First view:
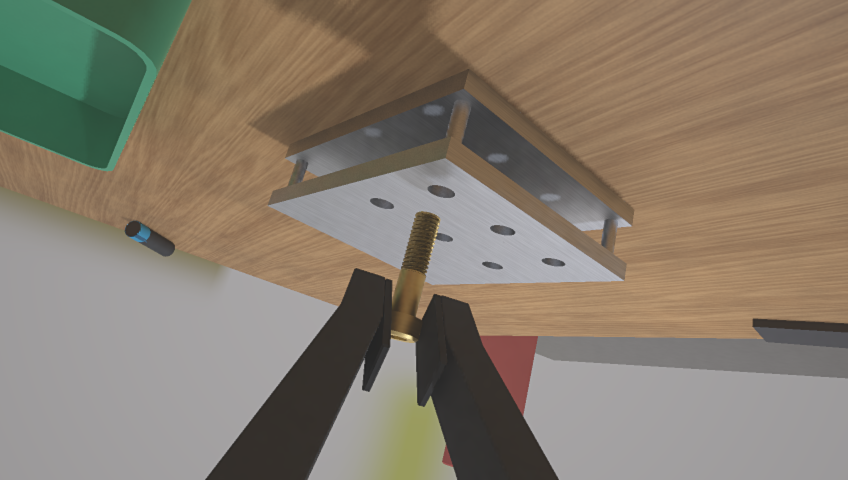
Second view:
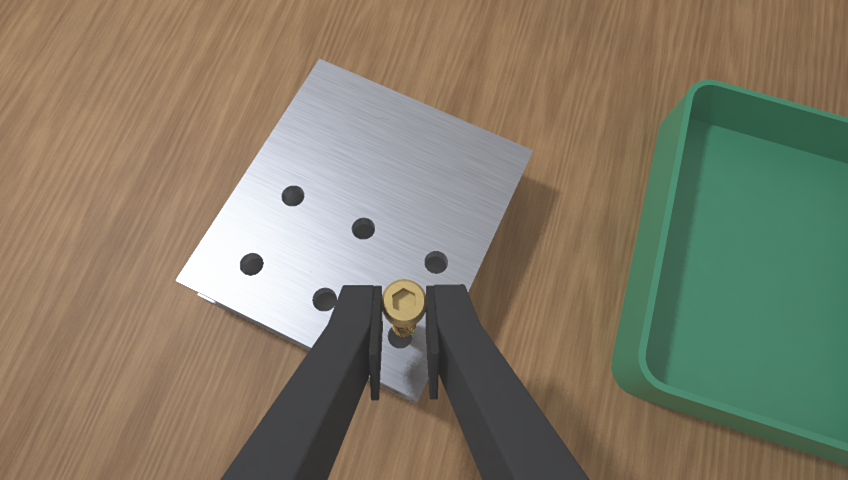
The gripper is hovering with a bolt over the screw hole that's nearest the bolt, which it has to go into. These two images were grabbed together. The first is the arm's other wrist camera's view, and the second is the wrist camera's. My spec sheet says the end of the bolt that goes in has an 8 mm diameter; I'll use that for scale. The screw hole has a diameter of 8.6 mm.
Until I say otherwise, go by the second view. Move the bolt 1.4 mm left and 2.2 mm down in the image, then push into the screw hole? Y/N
Yes. It's already straight, so go ahead.
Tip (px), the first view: (428, 216)
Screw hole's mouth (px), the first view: (441, 191)
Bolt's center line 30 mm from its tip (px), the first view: (402, 312)
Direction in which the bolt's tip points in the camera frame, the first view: [0.24, -0.92, 0.31]
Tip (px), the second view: (404, 325)
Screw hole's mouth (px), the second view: (400, 336)
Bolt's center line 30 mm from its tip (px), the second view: (404, 306)
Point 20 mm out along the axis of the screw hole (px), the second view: (399, 325)
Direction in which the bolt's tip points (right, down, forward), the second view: [-0.03, 0.32, 0.95]
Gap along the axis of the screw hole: 8.0 mm
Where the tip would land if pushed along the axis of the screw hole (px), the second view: (404, 329)
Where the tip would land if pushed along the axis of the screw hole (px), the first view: (434, 192)
